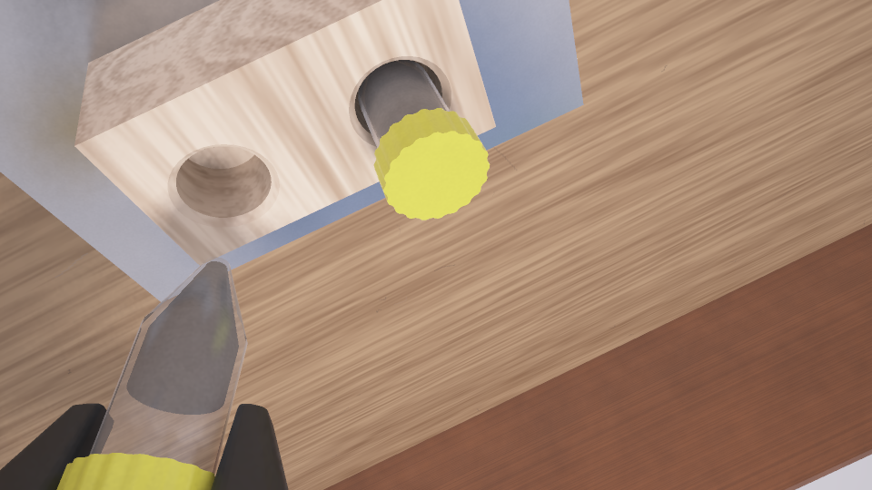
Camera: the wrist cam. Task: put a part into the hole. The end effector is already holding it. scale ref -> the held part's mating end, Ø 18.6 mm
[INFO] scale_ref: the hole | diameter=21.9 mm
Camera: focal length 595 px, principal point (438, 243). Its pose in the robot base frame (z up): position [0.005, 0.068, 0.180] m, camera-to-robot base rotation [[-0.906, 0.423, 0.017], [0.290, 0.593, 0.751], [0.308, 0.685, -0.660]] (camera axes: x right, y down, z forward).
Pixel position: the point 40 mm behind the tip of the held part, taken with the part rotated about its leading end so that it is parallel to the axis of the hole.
(234, 445)

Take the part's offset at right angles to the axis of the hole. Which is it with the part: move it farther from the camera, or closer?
Move it farther from the camera, 5 mm.

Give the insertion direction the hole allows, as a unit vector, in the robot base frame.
[0.00, 0.00, -1.00]

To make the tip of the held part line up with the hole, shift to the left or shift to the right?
Right

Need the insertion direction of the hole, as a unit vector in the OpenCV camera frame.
[-0.31, -0.69, 0.66]

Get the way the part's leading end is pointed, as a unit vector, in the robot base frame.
[-0.32, 0.03, -0.95]

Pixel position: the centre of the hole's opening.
(225, 188)

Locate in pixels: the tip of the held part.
(218, 264)

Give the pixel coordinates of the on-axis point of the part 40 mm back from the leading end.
(154, 464)

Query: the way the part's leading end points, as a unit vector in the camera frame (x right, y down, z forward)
[0.01, -0.77, 0.64]

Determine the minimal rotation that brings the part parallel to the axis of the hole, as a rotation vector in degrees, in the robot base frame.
[-2, -19, 0]

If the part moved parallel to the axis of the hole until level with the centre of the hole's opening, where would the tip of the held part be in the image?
(209, 172)

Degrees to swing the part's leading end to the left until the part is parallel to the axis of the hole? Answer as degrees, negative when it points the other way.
18

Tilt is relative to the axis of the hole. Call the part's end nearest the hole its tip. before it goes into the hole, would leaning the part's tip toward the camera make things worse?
yes

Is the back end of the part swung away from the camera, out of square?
Yes

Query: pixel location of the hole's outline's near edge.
(222, 150)

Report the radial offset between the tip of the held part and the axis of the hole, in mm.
6 mm
